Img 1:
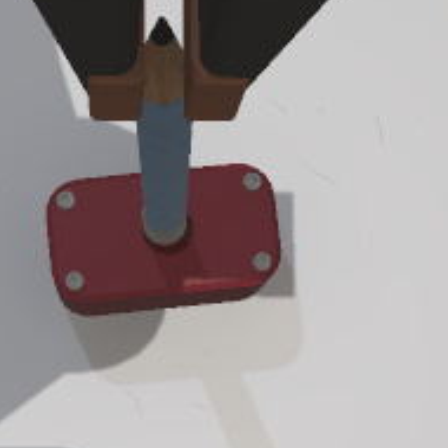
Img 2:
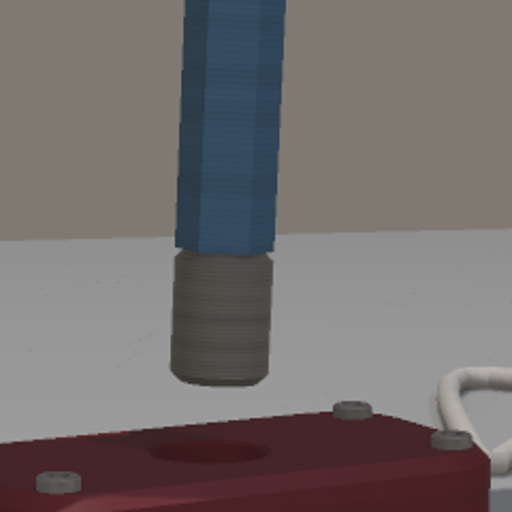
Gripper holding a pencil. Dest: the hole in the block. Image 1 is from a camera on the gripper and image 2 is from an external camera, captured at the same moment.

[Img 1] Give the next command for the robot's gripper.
Swing the pencil's upper end 3° right, pivoting on its leading end. Move the pencil 1.2 mm right. Then guide it straight in.
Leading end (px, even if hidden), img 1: (164, 224)
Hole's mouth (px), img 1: (168, 229)
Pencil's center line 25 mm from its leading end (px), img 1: (164, 202)
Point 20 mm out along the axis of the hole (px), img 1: (172, 213)
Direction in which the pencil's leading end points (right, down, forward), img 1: [0.04, 0.01, 1.00]
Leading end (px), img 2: (218, 381)
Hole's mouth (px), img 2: (208, 451)
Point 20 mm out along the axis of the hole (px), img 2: (209, 263)
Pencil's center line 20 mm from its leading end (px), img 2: (226, 191)
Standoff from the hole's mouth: 7.4 mm
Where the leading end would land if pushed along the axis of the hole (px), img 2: (218, 449)
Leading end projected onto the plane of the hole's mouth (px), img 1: (163, 230)
